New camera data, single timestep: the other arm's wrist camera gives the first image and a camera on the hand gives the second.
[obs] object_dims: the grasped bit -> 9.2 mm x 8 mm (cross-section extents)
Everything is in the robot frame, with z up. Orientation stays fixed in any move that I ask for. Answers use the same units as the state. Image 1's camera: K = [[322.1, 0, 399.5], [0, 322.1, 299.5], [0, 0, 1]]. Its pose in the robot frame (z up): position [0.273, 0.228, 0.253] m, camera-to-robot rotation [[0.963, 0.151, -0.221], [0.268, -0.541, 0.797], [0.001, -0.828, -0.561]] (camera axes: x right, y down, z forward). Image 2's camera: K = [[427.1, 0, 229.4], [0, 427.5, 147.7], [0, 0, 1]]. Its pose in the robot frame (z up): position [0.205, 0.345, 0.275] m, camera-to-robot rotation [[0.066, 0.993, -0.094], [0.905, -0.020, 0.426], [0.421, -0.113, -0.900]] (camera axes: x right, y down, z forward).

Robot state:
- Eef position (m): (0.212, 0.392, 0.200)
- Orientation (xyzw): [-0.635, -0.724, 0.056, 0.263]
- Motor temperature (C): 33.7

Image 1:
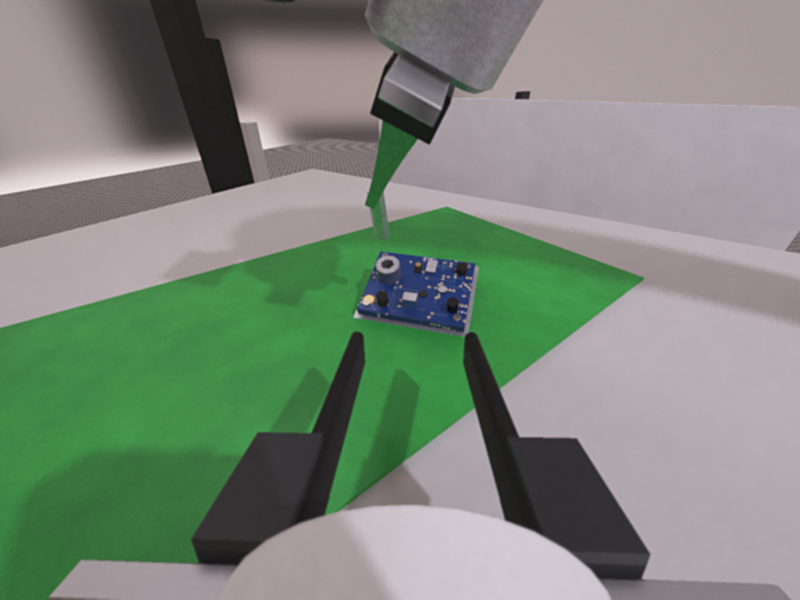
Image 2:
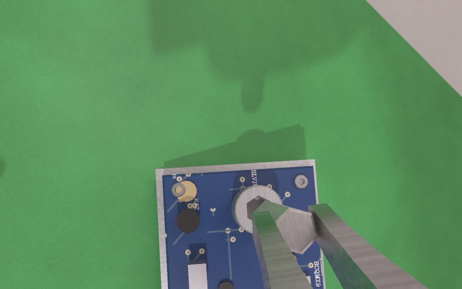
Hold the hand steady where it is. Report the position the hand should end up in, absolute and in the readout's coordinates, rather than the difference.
(0.212, 0.392, 0.200)

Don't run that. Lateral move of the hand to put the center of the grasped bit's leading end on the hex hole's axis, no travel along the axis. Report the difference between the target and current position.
(-0.001, 0.002, 0.001)
